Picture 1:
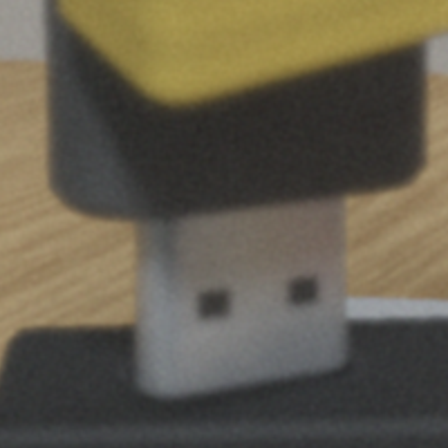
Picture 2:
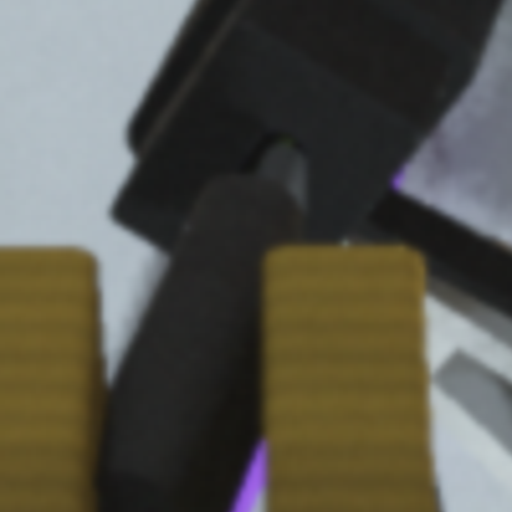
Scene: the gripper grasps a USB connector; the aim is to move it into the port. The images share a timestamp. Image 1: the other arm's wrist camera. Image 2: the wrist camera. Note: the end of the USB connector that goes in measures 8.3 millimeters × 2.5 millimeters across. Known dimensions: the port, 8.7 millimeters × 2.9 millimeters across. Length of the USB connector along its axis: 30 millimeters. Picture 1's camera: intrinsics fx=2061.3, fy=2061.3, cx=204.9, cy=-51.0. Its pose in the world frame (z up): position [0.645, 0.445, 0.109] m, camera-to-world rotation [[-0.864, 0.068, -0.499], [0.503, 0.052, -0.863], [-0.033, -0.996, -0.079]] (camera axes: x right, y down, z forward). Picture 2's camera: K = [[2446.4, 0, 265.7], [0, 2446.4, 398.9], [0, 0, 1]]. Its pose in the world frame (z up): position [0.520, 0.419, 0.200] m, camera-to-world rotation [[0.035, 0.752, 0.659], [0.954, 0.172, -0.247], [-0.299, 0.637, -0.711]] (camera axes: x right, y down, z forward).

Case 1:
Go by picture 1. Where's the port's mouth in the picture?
[241, 368]
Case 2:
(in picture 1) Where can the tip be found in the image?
[243, 378]
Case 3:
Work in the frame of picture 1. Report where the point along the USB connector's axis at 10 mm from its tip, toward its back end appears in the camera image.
[241, 108]
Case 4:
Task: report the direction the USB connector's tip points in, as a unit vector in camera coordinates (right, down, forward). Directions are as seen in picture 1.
[0.01, 0.99, 0.11]
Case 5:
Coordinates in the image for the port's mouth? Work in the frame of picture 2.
[259, 181]
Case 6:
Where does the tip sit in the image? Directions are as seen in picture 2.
[284, 198]
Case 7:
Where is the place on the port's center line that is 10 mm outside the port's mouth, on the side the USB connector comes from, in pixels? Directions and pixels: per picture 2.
[211, 284]
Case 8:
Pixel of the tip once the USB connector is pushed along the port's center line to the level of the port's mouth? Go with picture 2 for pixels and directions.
[285, 196]
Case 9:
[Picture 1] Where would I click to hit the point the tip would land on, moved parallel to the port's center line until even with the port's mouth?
[243, 384]
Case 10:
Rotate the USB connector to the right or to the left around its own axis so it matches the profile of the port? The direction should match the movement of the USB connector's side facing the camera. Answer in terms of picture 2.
Right
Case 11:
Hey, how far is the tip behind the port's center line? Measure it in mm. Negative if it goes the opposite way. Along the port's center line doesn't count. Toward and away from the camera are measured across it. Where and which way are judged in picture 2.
0
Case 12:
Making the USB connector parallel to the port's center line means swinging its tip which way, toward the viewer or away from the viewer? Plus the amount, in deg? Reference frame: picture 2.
Toward, 1.2°
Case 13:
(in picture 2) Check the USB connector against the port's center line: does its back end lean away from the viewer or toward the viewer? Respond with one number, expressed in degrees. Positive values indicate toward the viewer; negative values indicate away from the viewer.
+1.2
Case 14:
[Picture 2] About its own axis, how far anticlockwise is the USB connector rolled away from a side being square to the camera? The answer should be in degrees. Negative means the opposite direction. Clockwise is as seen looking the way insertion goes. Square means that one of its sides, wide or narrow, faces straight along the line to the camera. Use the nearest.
+17.3
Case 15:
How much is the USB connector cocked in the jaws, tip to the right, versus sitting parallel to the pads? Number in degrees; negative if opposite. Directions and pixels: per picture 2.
+15.2
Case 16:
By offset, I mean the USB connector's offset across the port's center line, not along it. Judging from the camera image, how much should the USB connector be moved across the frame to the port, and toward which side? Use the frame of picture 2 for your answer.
2 mm toward the left
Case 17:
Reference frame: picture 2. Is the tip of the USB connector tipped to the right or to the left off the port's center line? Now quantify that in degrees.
Left, 0.1°
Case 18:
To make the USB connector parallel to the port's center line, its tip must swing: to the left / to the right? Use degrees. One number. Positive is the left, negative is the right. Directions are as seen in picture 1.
-1.2
